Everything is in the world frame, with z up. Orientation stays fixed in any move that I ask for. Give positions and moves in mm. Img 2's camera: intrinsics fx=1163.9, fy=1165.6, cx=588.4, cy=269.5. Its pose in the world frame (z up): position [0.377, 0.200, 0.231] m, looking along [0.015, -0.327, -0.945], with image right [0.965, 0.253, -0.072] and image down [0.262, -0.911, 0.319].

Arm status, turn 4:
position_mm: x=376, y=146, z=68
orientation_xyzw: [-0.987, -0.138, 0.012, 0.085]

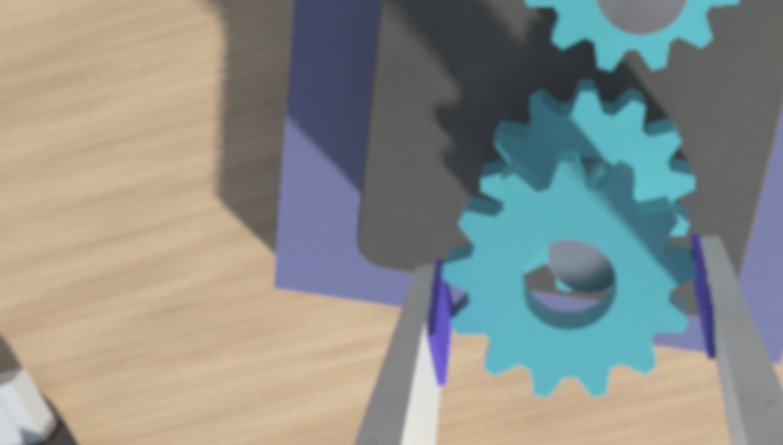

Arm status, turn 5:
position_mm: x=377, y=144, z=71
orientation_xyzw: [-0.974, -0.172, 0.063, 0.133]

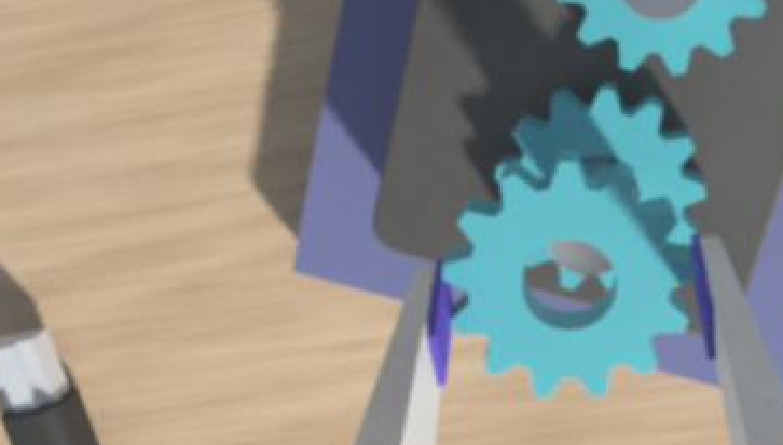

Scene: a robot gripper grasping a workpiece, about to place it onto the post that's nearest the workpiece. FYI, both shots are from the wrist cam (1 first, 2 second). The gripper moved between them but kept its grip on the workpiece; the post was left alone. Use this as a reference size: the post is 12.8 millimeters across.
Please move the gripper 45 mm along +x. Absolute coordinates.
x=422, y=144, z=71
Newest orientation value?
[-0.974, -0.172, 0.063, 0.133]
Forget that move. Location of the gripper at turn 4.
x=376, y=146, z=68
